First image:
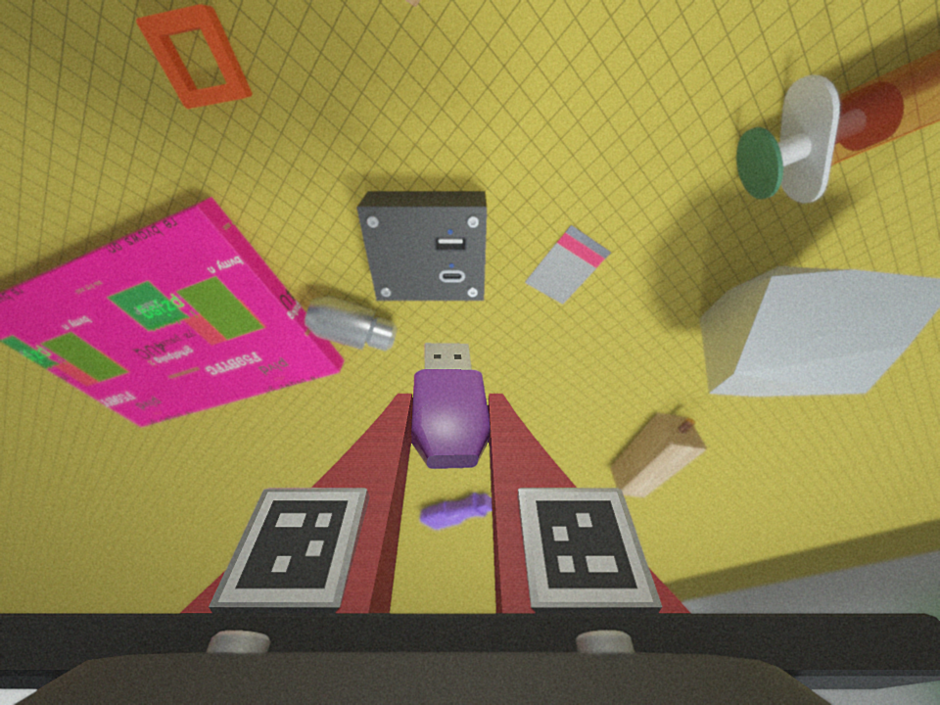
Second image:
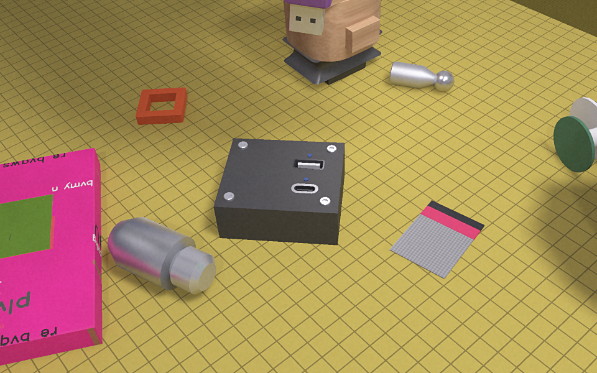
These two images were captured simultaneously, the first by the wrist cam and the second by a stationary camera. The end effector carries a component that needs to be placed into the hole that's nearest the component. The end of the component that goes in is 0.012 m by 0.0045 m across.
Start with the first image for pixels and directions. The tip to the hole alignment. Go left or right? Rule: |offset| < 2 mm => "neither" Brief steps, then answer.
Tip at (446, 348), hole at (450, 244)
Gap along the axis ≈ 66.4 mm
Pushed straight in, it lands at (454, 244)
Its miss has a component of 3.7 px right
Scale that way ≈ 2.39 px/mm
Offset = 3.7 / 2.39 = 1.5 mm
Answer: neither
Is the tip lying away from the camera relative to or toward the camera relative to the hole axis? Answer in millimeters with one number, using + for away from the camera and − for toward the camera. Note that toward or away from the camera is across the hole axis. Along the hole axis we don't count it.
0.1
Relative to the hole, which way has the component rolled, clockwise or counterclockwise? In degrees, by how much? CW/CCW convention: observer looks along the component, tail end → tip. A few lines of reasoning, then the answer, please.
Across its tip, its midline runs from (424, 348) to (467, 349)
Matched to the hole, that would run from (424, 350) to (468, 347)
So it's rolled about 6° clockwise
Answer: Clockwise, 6 deg
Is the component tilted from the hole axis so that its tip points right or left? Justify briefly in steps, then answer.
Tip at (446, 348)
30 mm back along its center line: (451, 441)
If it were straight, that would be at (439, 441)
The difference has a component of 12.4 px right
At about 4.71 px/mm, that's 12.4 / 4.71 = 2.6 mm
Its tail end leans asin(2.6 / 30) = 5° that way, so its tip points left
Answer: Left
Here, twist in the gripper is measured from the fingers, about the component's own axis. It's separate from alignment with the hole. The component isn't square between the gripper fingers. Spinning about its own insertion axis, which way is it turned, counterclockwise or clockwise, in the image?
clockwise
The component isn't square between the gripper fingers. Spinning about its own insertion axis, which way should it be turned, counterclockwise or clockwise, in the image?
counterclockwise
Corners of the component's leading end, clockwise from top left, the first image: (424, 342), (468, 343), (467, 355), (424, 354)
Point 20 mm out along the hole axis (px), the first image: (448, 267)
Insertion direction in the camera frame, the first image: [0.00, -0.67, 0.75]
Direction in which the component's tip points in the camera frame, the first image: [-0.09, -0.67, 0.74]
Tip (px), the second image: (306, 30)
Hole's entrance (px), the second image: (308, 164)
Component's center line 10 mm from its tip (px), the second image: (307, 5)
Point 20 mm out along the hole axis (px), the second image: (306, 128)
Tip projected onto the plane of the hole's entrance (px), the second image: (311, 164)
